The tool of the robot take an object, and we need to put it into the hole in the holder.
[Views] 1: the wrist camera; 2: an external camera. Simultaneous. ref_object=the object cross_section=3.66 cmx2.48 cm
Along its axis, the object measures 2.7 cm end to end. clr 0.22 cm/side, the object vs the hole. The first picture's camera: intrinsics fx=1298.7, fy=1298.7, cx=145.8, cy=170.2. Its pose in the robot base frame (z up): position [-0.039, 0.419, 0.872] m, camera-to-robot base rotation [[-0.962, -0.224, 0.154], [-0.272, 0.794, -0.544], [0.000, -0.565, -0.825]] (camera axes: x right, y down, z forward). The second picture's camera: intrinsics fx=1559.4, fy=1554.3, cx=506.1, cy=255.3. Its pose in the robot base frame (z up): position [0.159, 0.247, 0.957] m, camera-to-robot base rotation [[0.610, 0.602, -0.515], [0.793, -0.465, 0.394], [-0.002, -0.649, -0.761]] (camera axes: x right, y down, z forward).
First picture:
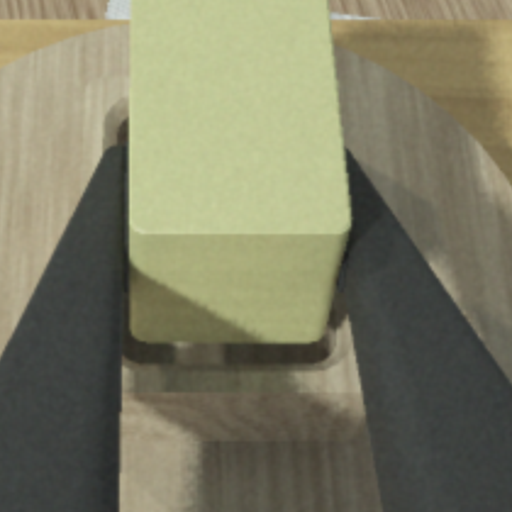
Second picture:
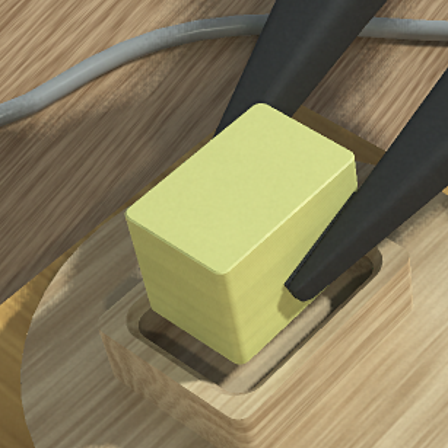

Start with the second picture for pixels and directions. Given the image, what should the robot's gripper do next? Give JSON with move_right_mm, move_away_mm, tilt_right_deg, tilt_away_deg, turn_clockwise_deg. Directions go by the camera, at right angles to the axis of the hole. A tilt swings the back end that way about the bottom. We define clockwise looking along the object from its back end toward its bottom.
{"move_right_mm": -1.0, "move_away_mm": -0.8, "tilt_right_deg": 0, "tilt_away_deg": 0, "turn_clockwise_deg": 0}
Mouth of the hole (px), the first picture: (222, 222)
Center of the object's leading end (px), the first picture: (223, 221)
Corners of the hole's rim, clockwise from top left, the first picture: (117, 102), (317, 102), (341, 357), (113, 357)
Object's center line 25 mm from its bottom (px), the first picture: (233, 109)
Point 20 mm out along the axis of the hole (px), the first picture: (230, 136)
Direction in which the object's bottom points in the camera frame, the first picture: [0.00, 0.56, 0.83]
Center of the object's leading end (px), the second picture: (259, 277)
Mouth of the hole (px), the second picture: (256, 289)
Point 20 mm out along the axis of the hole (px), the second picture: (242, 221)
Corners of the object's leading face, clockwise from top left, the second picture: (146, 306), (275, 194), (369, 249), (241, 368)
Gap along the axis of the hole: 2.3 mm
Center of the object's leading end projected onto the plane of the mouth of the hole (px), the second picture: (260, 284)
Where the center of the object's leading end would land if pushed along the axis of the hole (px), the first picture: (222, 230)
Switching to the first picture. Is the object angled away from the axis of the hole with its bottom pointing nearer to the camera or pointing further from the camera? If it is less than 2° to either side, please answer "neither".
neither
